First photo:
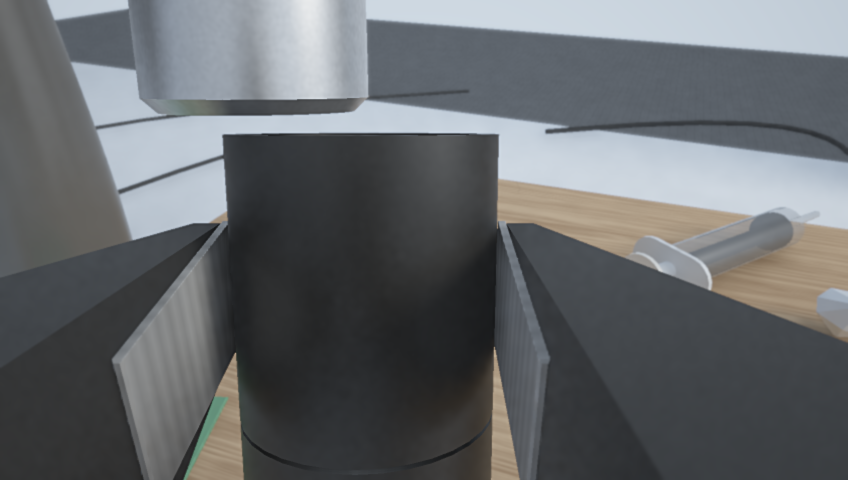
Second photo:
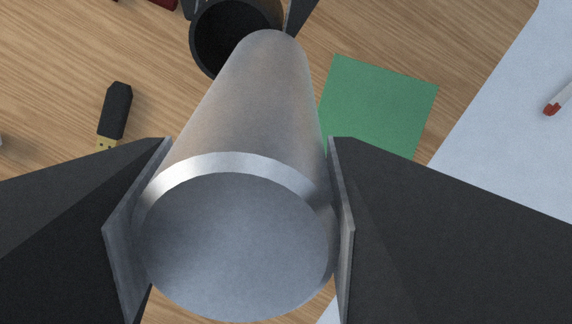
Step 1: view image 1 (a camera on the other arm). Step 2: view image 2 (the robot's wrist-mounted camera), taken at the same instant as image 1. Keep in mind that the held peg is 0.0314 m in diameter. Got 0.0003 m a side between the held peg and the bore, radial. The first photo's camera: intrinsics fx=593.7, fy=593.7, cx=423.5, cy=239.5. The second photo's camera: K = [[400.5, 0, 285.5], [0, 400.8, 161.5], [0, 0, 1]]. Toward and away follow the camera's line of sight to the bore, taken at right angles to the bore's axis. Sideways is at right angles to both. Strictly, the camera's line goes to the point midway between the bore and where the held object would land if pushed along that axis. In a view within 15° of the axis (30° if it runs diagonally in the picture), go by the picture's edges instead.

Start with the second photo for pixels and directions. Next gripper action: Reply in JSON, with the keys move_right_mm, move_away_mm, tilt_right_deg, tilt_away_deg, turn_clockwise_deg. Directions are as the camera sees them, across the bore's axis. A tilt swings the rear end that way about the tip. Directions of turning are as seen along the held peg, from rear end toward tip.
{"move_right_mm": -16.4, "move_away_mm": -3.7, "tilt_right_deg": 1, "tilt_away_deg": 4, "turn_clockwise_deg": 0}
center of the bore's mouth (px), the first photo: [363, 133]
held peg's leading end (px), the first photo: [260, 111]
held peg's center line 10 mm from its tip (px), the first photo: [255, 38]
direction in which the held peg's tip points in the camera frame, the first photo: [0.00, 0.97, 0.25]
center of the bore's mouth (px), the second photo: [234, 43]
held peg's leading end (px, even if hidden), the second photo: [269, 69]
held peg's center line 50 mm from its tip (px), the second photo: [261, 110]
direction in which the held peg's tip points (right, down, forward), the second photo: [0.01, -0.44, 0.90]
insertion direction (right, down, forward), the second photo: [0.02, -0.50, 0.86]
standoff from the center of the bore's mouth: 3.1 mm
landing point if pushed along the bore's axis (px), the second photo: [269, 66]
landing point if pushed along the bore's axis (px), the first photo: [261, 133]
